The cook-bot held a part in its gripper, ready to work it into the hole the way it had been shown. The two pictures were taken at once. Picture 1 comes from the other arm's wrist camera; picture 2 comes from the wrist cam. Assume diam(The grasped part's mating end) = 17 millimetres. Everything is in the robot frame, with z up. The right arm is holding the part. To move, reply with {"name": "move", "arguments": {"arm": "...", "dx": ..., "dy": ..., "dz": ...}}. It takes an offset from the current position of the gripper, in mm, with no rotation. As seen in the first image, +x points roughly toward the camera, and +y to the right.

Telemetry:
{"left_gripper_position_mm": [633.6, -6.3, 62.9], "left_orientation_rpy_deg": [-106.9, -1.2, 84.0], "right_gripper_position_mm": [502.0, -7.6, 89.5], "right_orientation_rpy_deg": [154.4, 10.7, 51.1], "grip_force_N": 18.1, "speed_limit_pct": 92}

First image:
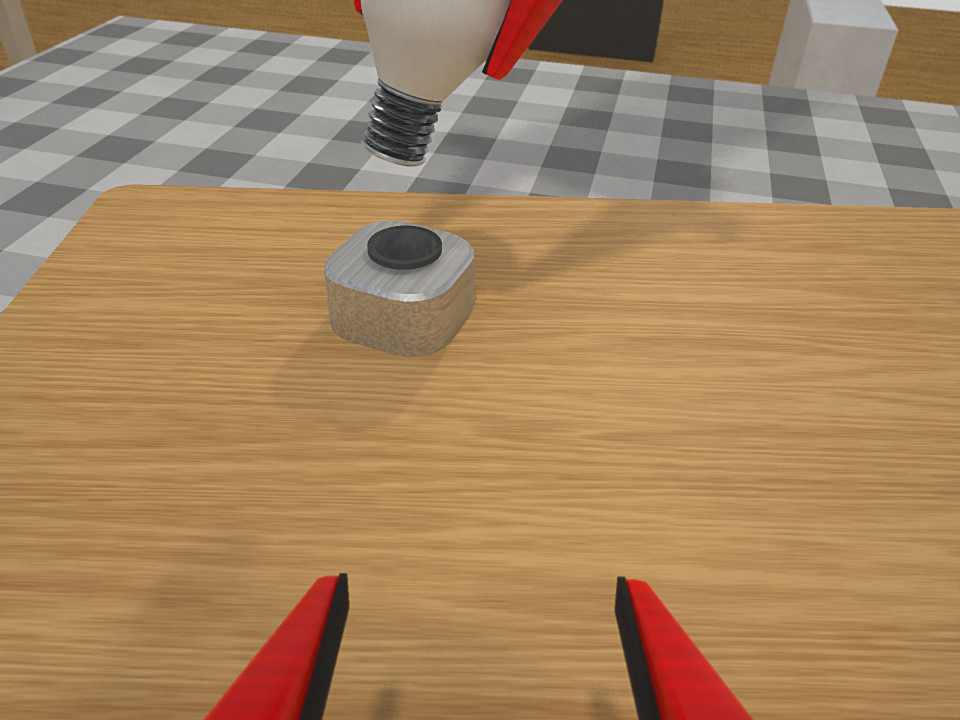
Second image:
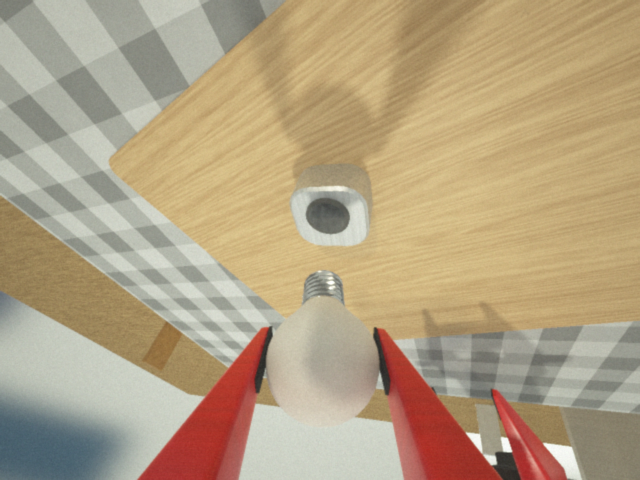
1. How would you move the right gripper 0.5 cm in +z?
{"name": "move", "arguments": {"arm": "right", "dx": 0.0, "dy": 0.0, "dz": 5.0}}

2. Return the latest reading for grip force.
18.1 N
